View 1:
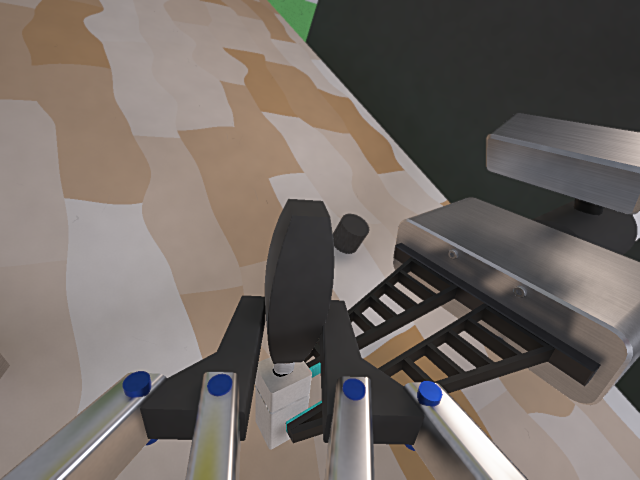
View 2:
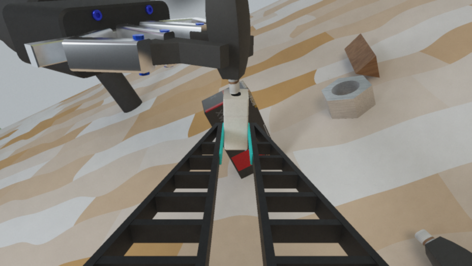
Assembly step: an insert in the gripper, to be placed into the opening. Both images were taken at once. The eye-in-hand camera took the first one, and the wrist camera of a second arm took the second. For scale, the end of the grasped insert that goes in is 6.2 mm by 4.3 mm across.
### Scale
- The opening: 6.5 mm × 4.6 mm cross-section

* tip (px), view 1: (283, 368)
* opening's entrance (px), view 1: (283, 368)
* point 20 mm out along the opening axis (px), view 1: (286, 318)
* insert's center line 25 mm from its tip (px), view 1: (293, 307)
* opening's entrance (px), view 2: (235, 93)
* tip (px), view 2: (234, 91)
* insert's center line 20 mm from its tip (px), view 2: (231, 50)
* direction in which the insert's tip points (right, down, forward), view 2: [0.08, 0.86, 0.51]
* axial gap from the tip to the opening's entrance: 1.0 mm
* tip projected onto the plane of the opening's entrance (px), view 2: (234, 93)
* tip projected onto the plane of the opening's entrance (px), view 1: (283, 370)
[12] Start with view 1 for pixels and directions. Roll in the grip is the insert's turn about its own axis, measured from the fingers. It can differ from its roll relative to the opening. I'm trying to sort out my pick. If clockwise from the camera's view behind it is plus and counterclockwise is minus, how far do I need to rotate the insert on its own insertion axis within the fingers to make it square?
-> 9.6°
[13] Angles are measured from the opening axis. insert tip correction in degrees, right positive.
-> 3.8
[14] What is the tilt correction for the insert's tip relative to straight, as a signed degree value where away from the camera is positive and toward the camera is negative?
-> -3.0°
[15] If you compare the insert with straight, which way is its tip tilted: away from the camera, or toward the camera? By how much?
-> Away from the camera, 3.0 degrees
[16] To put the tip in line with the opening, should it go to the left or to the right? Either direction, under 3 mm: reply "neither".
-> neither
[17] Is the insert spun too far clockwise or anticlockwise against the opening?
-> clockwise
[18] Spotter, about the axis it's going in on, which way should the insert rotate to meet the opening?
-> Counterclockwise
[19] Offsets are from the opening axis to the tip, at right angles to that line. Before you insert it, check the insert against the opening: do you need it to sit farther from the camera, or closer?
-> Farther
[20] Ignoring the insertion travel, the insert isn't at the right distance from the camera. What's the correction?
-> Move it farther from the camera.
